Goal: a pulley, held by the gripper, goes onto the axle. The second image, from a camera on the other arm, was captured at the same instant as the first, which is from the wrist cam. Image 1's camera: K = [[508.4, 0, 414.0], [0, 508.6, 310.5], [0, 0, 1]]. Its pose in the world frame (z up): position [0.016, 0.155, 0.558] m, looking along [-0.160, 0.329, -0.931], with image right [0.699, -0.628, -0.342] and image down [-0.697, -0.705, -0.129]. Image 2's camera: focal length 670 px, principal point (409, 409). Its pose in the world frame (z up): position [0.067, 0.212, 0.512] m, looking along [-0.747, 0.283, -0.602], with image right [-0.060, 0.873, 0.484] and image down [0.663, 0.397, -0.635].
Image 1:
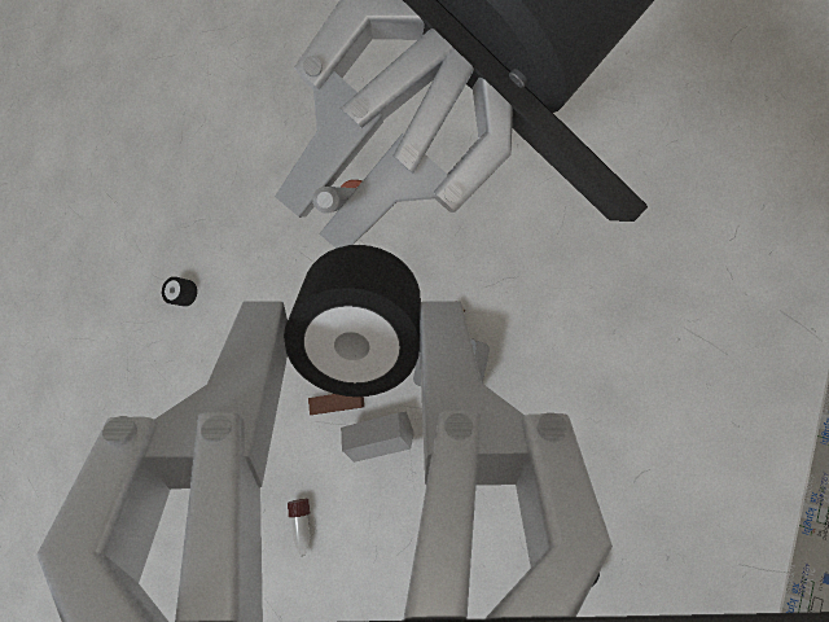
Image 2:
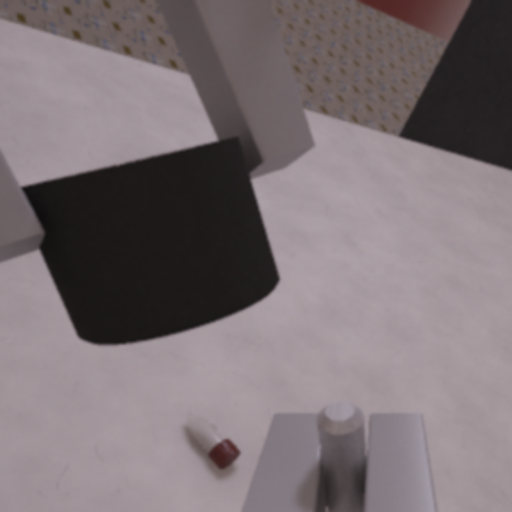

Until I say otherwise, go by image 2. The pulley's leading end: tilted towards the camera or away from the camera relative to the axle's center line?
Towards
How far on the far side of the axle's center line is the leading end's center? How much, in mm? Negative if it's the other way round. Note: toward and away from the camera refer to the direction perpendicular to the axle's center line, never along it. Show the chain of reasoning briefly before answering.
Leading end at (183, 308), axle at (339, 411)
Gap along the axis ≈ 9.7 mm
Pushed straight on, it lands at (198, 363)
Its miss has a component of 70.3 px away from the camera
Scale that way ≈ 4.37 px/mm
Offset = 70.3 / 4.37 = 16.1 mm
Answer: +16.1
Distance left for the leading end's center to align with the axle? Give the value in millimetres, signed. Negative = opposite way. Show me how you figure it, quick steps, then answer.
Leading end at (183, 308), axle at (339, 411)
Gap along the axis ≈ 9.7 mm
Pushed straight on, it lands at (198, 363)
Its miss has a component of 130.2 px left
Scale that way ≈ 7.13 px/mm
Offset = 130.2 / 7.13 = 18.3 mm
Answer: -18.3
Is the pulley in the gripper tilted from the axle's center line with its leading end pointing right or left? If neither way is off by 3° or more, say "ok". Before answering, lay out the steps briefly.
Leading end at (183, 308)
10 mm back along its center line: (157, 237)
If it were straight, that would be at (166, 243)
The difference has a component of 9.8 px left
At about 7.95 px/mm, that's 9.8 / 7.95 = 1.2 mm
Its tail end leans asin(1.2 / 10) = 7° that way, so its leading end points right
Answer: Right
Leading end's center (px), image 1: (362, 296)
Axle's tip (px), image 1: (324, 199)
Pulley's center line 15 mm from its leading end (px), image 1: (354, 333)
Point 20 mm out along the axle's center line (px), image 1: (309, 201)
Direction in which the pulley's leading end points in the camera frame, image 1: [0.02, -0.55, 0.84]
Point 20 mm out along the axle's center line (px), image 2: (327, 283)
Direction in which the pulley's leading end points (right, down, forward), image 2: [0.20, 0.88, 0.42]
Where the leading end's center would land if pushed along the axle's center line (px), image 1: (365, 288)
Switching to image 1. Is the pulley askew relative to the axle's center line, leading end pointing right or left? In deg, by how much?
Right, 1°
